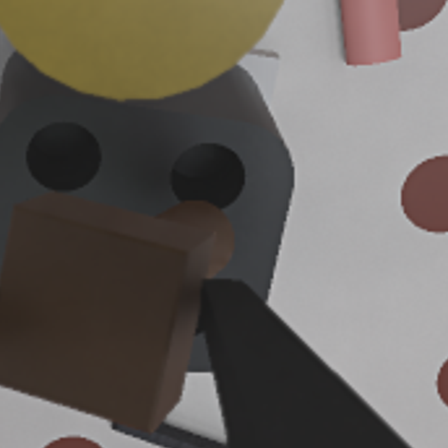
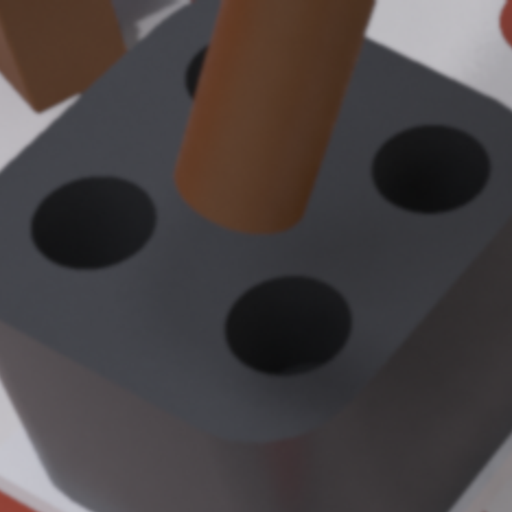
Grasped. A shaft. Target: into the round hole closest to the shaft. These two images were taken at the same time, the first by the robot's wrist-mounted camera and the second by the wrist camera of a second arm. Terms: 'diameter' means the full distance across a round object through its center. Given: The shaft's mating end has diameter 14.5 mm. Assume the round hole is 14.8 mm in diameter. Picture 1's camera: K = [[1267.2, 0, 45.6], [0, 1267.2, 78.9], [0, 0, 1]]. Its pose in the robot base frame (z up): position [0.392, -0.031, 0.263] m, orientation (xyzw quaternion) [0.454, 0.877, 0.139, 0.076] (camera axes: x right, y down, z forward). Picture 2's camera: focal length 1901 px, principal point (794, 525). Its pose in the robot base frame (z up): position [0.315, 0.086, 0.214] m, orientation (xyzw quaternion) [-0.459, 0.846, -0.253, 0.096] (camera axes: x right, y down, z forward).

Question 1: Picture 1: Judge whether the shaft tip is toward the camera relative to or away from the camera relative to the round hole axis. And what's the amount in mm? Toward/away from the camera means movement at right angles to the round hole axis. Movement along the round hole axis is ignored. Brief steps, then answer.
Picture 1: tip at (196, 238), round hole at (208, 177)
Picture 2: tip at (241, 189), round hole at (288, 325)
Let g be the gap along the axis, d the offset away from picture 1's camera, and s the offset to the right in picture 1
s ≈ -5.2 mm
In picture 1 it looks 10.2 mm out along the axis: 0.4 g + 0.92 d + 0.02 s = 10.2
In picture 2 it looks 15.7 mm out along the axis: 0.62 g + 0.32 d - 0.72 s = 15.7
Solving: g = 17.4 mm, d = 3.6 mm
=> away, 3.6 mm

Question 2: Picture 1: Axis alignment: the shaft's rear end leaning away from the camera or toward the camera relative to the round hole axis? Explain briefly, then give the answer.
Tip at (196, 238)
50 mm back along its center line: (120, 290)
If it were straight, that would be at (231, 384)
The difference has a component of 102.0 px toward the camera
At about 5.99 px/mm, that's 102.0 / 5.99 = 17.0 mm
Its rear end leans asin(17.0 / 50) = 20° that way, so its tip points away from the camera
=> toward

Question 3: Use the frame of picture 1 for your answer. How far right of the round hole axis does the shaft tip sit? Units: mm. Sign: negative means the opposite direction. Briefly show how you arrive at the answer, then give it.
Tip at (196, 238), round hole at (208, 177)
Gap along the axis ≈ 17.4 mm
Pushed straight in, it lands at (186, 201)
Its miss has a component of 26.4 px left
Scale that way ≈ 5.08 px/mm
Offset = 26.4 / 5.08 = 5.2 mm
=> -5.2

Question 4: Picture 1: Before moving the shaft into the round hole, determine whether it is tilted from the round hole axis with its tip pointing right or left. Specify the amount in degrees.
right, 14 deg
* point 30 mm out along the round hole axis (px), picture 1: (227, 244)
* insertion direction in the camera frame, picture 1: [0.01, -0.31, 0.95]
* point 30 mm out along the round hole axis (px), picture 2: (243, 150)
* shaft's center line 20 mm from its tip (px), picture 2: (286, 45)
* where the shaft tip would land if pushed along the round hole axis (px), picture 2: (267, 286)

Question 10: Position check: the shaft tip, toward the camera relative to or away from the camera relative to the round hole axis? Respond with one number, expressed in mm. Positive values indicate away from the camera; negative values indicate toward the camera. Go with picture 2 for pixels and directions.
6.3

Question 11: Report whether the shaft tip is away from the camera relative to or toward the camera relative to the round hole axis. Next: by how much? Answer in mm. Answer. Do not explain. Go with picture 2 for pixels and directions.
away, 6.3 mm
